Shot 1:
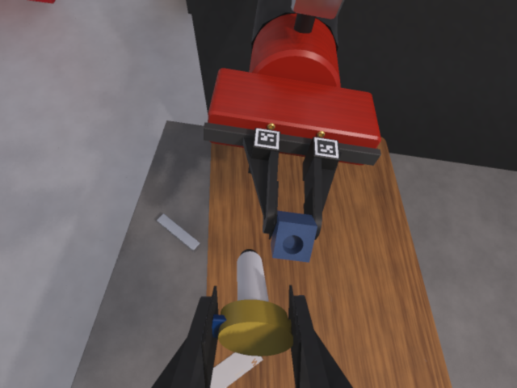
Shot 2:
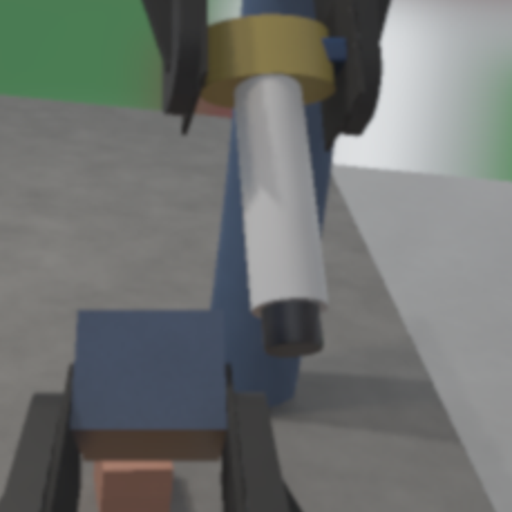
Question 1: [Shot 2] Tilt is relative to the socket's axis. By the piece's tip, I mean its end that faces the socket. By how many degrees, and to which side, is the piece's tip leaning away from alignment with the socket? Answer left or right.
1.8 degrees, right
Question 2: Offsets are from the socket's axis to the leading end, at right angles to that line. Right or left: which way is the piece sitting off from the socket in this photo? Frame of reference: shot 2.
right
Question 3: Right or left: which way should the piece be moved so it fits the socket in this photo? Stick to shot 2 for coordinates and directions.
left
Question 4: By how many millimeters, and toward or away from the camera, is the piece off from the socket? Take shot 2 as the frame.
11.0 mm away from the camera.
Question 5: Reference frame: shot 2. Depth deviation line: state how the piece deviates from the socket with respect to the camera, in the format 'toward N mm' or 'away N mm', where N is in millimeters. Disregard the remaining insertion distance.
away 11.0 mm
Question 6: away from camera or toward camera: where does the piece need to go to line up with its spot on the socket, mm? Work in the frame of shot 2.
toward camera, 11.0 mm
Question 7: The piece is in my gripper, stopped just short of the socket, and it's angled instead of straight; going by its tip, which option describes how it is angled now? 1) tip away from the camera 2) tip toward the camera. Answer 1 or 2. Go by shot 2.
1
